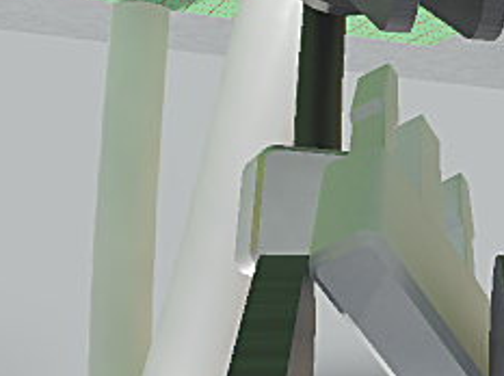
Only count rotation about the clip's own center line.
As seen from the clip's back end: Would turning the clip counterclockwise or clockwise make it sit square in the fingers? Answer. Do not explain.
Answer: clockwise

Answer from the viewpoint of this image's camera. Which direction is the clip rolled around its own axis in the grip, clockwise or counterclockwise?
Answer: counterclockwise
